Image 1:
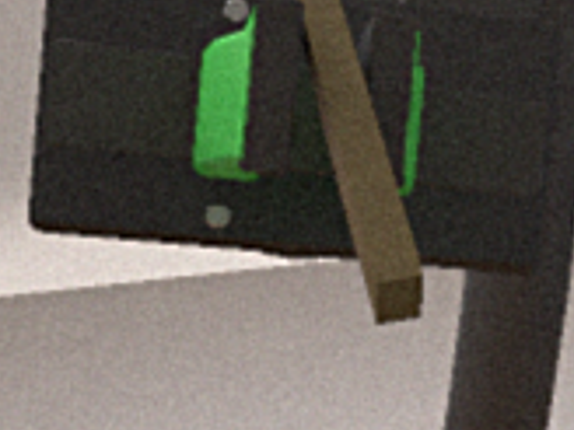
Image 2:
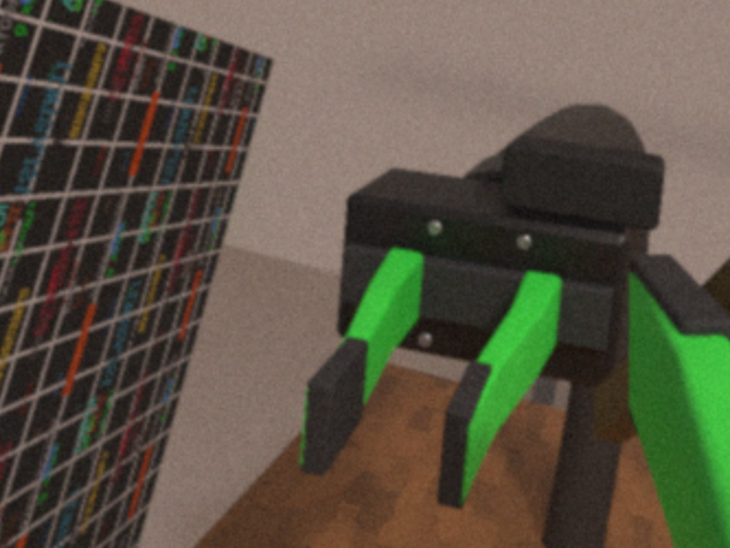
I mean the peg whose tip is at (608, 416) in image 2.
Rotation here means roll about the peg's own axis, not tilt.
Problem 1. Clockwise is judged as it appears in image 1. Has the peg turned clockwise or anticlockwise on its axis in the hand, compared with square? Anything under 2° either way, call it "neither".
Anticlockwise
